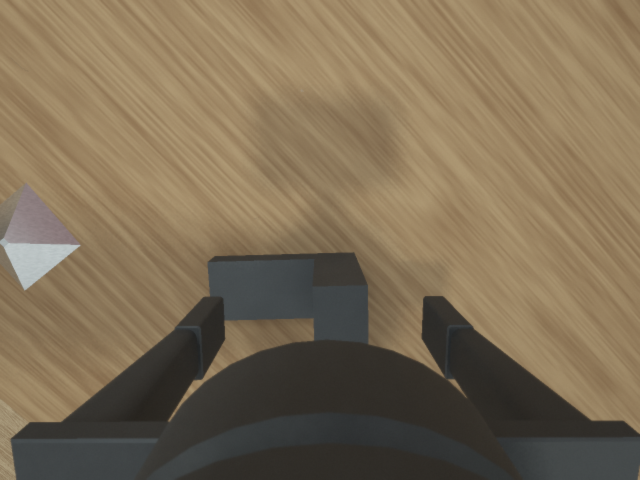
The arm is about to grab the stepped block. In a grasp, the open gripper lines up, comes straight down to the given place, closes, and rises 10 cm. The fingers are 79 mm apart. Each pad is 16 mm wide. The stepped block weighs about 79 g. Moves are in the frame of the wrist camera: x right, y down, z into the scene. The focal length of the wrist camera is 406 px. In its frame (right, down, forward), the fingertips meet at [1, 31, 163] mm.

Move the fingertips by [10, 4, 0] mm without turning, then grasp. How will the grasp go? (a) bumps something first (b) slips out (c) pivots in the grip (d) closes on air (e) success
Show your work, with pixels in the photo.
Open fingertips: [250, 329] and [447, 328]
Their height above the table: 80 mm
Way in: clear.
Between the pads: nothing. They close 10 mm short of it.
Answer: d

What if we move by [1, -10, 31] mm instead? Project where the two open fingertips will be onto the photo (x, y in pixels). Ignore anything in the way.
[241, 284] and [407, 284]

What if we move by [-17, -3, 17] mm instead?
[196, 304] and [374, 303]

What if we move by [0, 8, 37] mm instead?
[242, 319] and [402, 318]
